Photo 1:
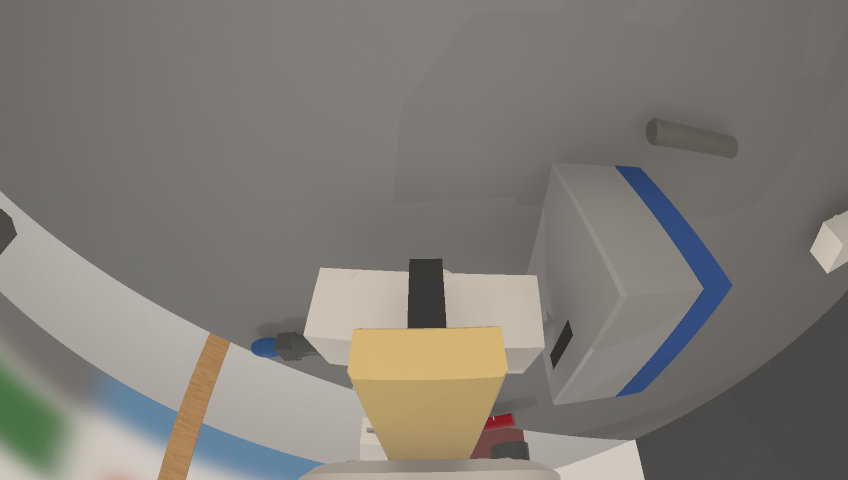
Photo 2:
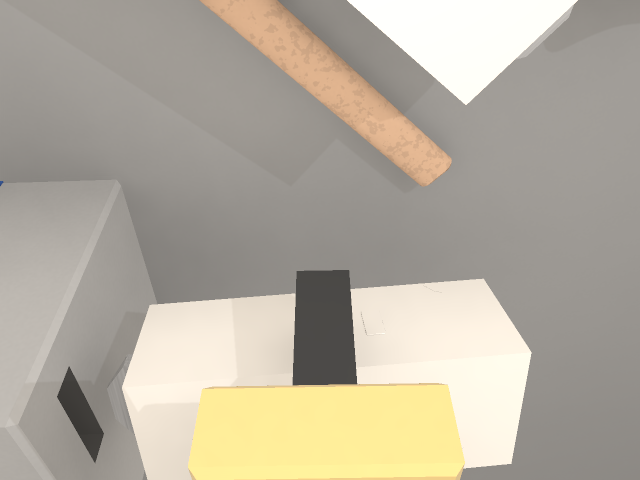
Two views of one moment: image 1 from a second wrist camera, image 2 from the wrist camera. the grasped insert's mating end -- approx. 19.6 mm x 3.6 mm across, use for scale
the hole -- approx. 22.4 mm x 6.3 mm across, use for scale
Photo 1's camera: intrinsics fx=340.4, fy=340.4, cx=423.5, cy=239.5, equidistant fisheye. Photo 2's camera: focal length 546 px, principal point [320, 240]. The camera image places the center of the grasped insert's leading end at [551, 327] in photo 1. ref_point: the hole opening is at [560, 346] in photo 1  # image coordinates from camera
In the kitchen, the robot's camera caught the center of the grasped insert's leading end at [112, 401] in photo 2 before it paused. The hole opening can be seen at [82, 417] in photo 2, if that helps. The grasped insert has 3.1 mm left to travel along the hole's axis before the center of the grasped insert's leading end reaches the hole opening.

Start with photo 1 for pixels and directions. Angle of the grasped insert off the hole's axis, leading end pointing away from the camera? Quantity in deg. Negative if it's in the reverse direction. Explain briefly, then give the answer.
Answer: If it were straight, the grasped insert would be seen about 70° from end-on
It's seen about 72° from end-on
Its rear end leans 72 - 70 = 2° farther from the camera, so its leading end points closer to the camera
=> -2
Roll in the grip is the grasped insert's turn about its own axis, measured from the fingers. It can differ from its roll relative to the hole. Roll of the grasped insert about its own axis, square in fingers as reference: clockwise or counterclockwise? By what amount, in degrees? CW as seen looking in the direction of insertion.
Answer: clockwise, 12°
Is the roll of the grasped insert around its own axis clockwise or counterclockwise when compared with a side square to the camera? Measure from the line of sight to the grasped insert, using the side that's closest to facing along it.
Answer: counterclockwise
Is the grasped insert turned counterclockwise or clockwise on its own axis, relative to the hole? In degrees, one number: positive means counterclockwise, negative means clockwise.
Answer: -12
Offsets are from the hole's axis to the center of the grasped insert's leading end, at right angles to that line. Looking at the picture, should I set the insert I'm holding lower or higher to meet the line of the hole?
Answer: lower
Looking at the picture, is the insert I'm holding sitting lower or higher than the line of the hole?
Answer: higher
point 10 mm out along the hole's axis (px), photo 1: [532, 348]
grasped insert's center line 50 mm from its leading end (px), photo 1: [402, 324]
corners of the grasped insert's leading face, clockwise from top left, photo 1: [554, 320], [555, 324], [548, 334], [548, 330]
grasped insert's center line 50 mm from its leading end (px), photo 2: [365, 379]
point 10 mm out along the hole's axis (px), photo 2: [137, 415]
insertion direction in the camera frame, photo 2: [-1.00, 0.03, -0.01]
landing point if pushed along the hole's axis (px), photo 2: [96, 402]
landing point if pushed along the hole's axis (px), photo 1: [559, 327]
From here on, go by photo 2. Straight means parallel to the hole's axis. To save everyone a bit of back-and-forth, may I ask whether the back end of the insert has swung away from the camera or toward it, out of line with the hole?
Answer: Away
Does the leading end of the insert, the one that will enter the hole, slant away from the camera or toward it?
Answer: toward
